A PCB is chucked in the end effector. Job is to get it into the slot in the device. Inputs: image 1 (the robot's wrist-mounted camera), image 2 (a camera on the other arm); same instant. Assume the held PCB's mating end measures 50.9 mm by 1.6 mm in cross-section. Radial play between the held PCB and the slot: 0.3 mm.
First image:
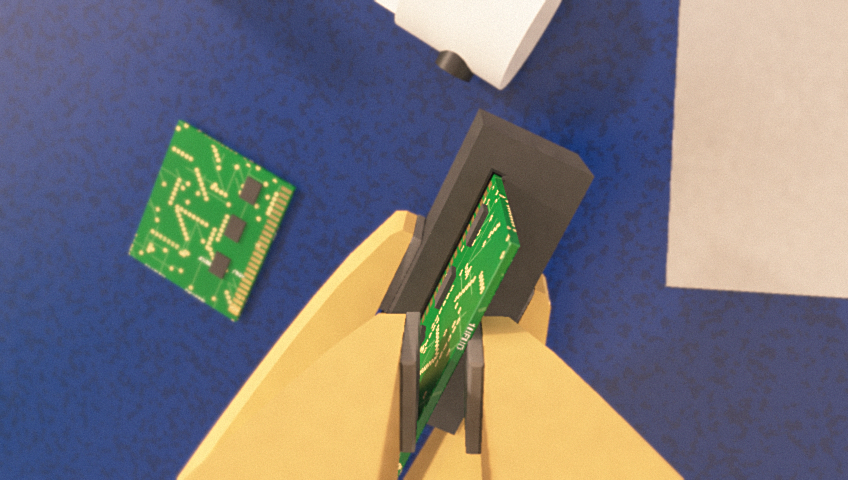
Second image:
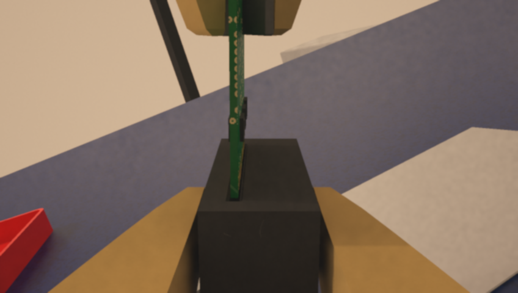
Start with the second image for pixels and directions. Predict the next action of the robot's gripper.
It's lined up and straight, so slide it straight in.
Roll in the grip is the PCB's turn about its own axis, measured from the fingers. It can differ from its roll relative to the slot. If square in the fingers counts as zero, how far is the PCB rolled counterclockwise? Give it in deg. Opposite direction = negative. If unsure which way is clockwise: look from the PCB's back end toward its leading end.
-24
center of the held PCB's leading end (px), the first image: [444, 282]
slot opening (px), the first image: [443, 282]
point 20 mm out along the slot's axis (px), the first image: [443, 319]
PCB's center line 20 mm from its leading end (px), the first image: [443, 319]
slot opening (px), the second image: [238, 166]
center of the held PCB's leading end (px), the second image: [238, 166]
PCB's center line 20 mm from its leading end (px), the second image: [238, 91]
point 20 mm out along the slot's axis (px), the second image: [238, 91]
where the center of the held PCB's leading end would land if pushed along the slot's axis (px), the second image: [238, 166]
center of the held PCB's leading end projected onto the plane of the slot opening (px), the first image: [444, 281]
